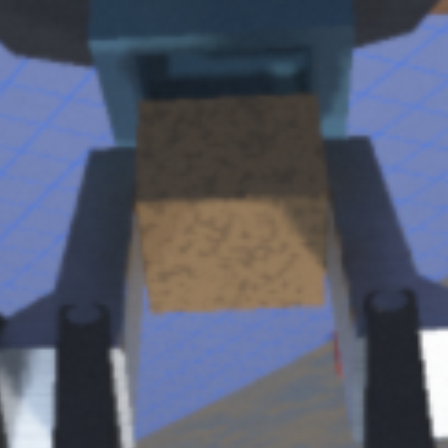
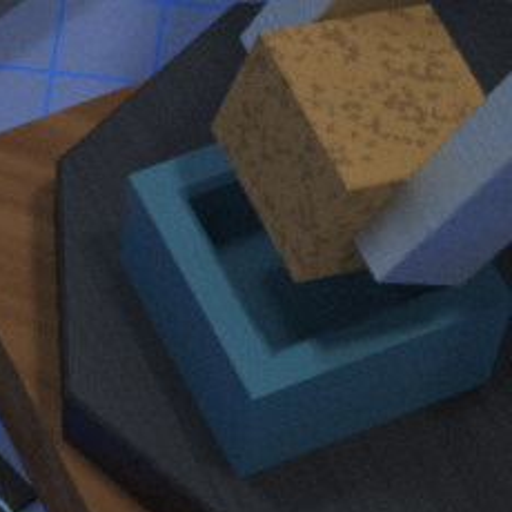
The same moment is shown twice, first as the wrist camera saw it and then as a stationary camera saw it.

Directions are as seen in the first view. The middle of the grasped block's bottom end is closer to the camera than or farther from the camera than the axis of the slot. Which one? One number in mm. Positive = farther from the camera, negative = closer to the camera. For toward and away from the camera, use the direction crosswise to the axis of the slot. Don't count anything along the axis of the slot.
-1.3

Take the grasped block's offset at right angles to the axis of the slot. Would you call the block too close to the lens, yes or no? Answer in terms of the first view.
Yes

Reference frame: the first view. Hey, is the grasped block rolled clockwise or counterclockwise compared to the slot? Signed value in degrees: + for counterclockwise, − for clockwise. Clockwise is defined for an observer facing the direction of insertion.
-1

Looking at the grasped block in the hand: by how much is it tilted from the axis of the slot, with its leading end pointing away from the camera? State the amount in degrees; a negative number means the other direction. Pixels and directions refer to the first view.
16

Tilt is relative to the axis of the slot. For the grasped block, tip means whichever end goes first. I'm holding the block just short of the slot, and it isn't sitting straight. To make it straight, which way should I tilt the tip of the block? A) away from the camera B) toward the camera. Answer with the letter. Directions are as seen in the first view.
B
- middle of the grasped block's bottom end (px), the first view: (230, 156)
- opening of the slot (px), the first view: (227, 98)
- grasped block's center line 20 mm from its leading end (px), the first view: (234, 245)
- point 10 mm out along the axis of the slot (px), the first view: (229, 147)
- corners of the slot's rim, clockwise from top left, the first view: (133, 59), (313, 49), (310, 132), (150, 141)
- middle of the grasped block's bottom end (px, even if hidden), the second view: (335, 189)
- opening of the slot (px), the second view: (318, 236)
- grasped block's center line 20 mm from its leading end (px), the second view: (384, 104)
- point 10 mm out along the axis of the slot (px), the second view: (326, 200)
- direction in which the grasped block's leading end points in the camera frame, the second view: [-0.21, 0.53, 0.82]
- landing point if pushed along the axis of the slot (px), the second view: (326, 233)
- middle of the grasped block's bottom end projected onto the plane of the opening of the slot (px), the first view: (227, 95)
